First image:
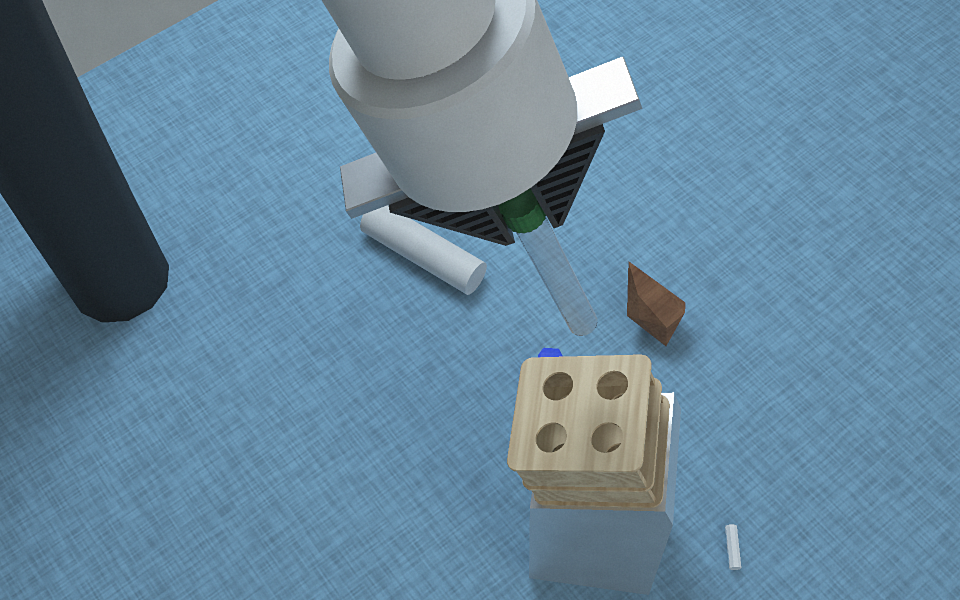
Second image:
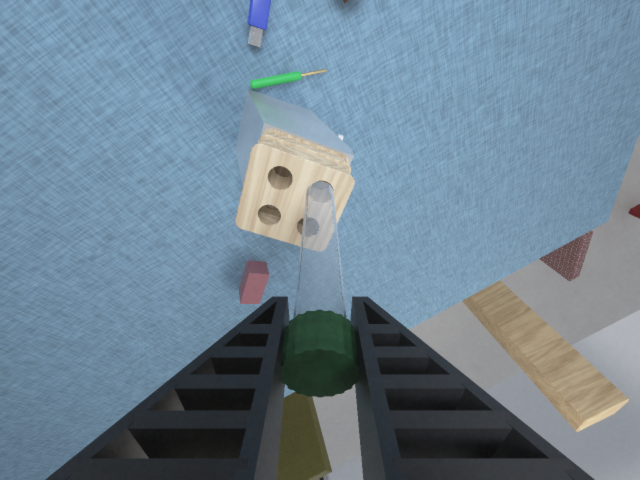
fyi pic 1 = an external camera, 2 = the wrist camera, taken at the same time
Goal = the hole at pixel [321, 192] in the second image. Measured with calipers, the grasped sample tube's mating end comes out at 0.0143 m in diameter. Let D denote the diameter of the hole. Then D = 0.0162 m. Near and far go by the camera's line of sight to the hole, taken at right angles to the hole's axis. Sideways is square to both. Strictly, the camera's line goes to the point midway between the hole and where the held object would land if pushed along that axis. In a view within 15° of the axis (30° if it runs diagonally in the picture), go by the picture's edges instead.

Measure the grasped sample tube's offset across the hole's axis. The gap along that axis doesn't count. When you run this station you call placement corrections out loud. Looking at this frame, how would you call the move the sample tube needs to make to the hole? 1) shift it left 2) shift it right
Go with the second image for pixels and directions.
2

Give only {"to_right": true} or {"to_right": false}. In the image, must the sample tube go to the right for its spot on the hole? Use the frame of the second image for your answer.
{"to_right": true}

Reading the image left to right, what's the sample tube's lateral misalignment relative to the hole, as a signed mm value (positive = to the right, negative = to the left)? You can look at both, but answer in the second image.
-1 mm

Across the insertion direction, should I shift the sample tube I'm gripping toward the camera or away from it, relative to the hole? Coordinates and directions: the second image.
I should shift it away from the camera.

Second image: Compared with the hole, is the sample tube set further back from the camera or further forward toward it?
Further forward

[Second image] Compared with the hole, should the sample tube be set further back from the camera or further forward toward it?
Further back
